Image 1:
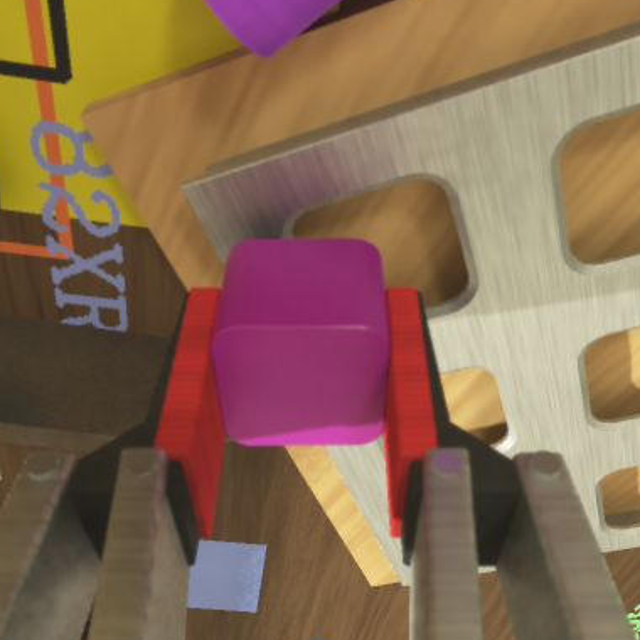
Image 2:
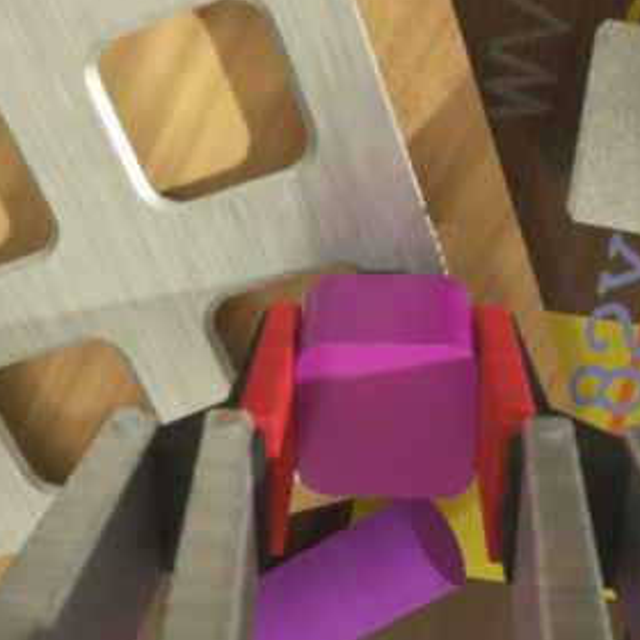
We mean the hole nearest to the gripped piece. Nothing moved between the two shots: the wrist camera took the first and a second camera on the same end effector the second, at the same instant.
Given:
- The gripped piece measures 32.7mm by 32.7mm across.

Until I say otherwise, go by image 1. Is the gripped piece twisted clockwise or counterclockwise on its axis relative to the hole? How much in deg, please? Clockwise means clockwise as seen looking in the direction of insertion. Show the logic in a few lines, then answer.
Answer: Across its leading end, its midline runs from (232, 300) to (380, 300)
Matched to the hole, that would run from (238, 319) to (377, 281)
So it's rolled about 19° clockwise
Answer: clockwise, 19°
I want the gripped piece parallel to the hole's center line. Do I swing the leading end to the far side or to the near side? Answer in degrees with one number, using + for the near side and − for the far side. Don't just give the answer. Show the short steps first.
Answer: If it were straight, the gripped piece would be seen about 39° from end-on
It's seen about 38° from end-on
Its rear end leans 39 - 38 = 1° to the near side, so its leading end points to the far side
Answer: +1
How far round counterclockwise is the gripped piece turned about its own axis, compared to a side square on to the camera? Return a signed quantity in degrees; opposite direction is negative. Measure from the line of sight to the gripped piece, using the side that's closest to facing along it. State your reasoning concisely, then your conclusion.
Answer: Across its leading end, its midline runs from (232, 300) to (380, 300)
Square to the camera, that would run from (232, 296) to (379, 304)
So it's rolled about 4° counterclockwise
Answer: +4
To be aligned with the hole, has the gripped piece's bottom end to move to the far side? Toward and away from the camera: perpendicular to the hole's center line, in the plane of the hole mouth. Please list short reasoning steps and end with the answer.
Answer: Image 1: leading end at (306, 300), hole at (383, 263)
Image 2: leading end at (386, 345), hole at (307, 353)
Let g be the gap along the axis, d the offset away from image 1's camera, and s the offset to the right in image 1
s ≈ -17.2 mm
In image 1 it looks 6.4 mm out along the axis: 0.59 g + 0.81 d + 0.08 s = 6.4
In image 2 it looks -4.3 mm out along the axis: 0.51 g - 0.84 d + 0.17 s = -4.3
Solving: g = 6.0 mm, d = 5.3 mm
Answer: no
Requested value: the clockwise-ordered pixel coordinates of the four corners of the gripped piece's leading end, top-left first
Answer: (224, 237), (383, 237), (376, 354), (239, 354)
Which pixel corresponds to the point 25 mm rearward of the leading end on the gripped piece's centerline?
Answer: (302, 380)
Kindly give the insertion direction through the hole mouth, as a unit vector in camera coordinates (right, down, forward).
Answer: [0.00, -0.69, 0.73]
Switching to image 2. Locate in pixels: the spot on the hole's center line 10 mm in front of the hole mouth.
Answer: (303, 378)
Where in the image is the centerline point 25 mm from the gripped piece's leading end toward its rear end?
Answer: (386, 415)
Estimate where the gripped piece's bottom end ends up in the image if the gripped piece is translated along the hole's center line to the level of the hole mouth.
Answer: (387, 331)
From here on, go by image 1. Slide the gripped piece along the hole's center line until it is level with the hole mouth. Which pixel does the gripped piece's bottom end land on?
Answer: (307, 284)
